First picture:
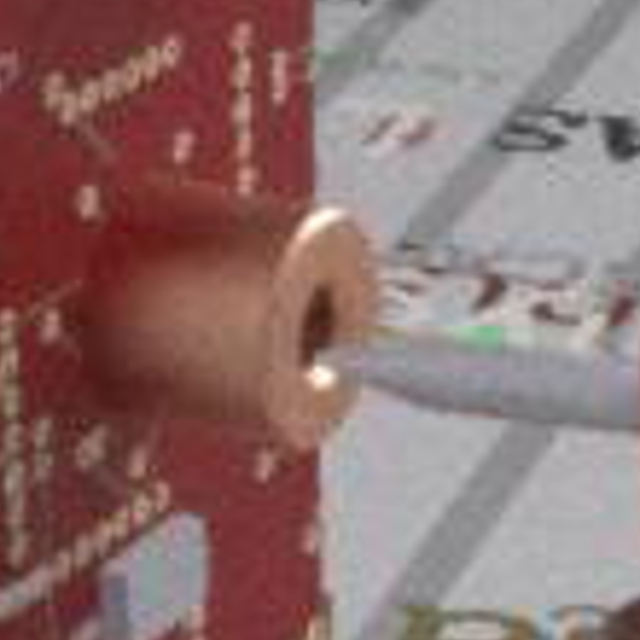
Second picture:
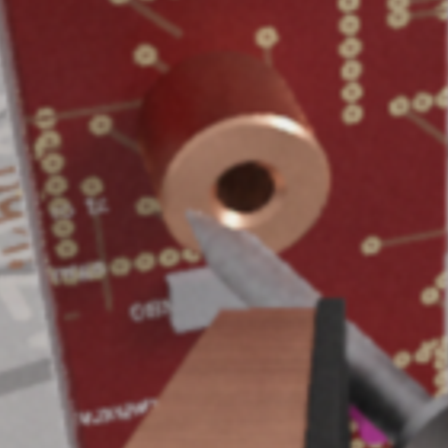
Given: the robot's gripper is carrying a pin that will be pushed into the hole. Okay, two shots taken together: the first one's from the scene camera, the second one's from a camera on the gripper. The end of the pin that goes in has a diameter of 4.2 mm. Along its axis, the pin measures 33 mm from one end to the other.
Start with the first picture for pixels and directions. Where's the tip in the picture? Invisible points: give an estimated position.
(315, 358)

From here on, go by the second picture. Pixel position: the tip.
(188, 212)

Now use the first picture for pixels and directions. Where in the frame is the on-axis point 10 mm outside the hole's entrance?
(484, 361)

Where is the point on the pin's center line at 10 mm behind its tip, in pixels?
(493, 380)

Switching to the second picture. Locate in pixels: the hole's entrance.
(248, 194)

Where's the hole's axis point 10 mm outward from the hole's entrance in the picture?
(278, 261)

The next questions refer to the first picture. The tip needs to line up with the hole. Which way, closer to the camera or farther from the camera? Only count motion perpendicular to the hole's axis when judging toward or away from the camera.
farther

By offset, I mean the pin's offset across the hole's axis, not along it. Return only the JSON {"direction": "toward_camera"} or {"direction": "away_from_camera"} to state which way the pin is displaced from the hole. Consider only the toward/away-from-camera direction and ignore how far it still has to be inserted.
{"direction": "toward_camera"}

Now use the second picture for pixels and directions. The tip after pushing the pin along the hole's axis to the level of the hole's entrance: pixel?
(183, 199)

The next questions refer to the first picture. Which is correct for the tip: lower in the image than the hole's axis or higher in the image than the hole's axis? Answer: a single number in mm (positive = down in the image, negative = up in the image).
+2

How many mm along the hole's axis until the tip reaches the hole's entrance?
2 mm

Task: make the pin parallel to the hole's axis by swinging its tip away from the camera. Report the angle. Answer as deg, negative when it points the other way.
+20

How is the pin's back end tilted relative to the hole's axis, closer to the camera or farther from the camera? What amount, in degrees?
20 degrees farther

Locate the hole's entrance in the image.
(326, 331)

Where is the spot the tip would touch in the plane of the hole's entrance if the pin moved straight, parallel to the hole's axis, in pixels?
(281, 352)

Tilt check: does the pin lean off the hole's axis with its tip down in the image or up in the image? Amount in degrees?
4 degrees down
